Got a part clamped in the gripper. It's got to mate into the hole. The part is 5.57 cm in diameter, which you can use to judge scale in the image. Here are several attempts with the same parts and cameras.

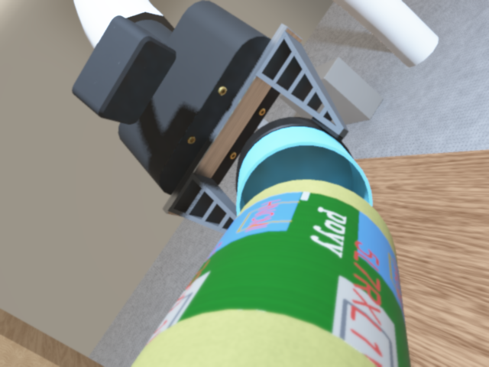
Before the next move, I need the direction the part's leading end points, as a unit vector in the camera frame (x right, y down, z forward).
[0.24, -0.29, 0.93]

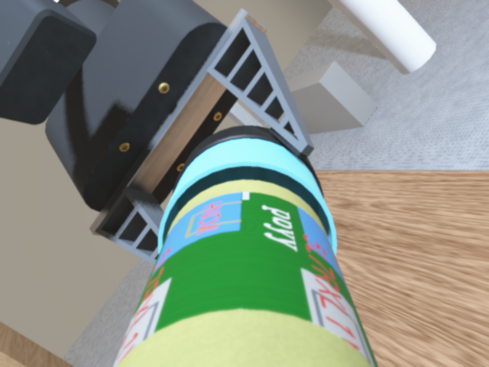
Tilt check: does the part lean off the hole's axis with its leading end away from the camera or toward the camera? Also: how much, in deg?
0 degrees
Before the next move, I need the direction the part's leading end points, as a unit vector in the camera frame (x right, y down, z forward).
[0.01, -0.29, 0.96]

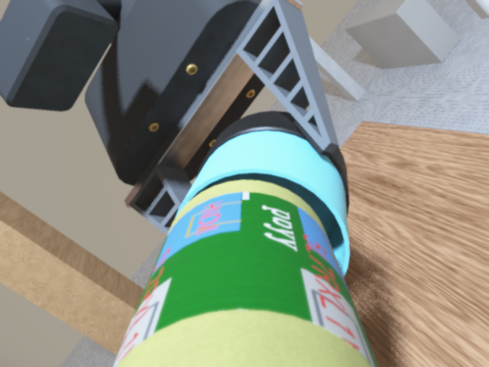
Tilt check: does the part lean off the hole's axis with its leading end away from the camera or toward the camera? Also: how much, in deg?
away, 10 degrees
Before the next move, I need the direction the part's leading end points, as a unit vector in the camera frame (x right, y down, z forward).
[0.01, -0.29, 0.96]

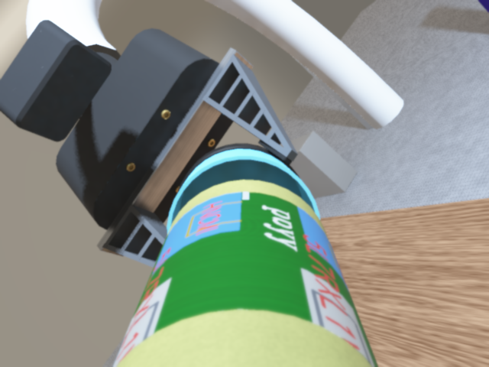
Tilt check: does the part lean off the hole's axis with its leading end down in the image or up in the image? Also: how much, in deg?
up, 9 degrees
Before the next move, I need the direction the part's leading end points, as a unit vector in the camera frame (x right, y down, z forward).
[0.01, -0.29, 0.96]

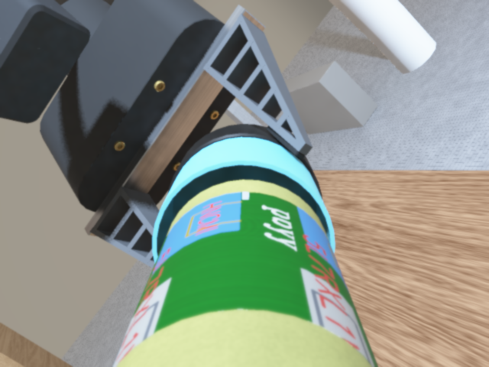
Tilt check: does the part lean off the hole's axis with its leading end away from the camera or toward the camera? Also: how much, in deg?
0 degrees
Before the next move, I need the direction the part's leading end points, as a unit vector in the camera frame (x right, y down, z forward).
[0.01, -0.29, 0.96]

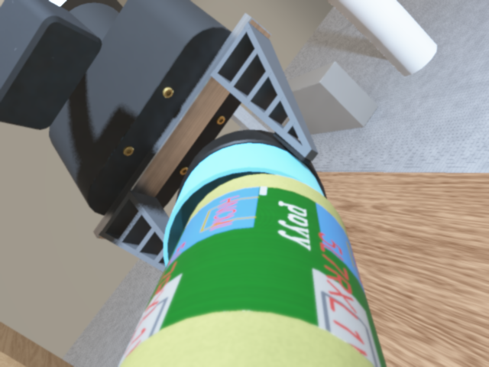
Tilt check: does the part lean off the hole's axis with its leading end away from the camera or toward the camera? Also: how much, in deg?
toward, 1 degree
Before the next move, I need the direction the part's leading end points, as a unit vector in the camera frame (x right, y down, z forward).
[0.08, -0.32, 0.95]

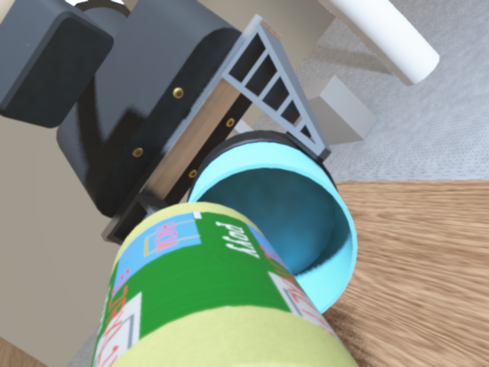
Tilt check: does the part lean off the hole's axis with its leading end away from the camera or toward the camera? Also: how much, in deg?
away, 5 degrees
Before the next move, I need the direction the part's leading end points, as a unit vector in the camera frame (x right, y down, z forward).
[-0.18, -0.20, 0.96]
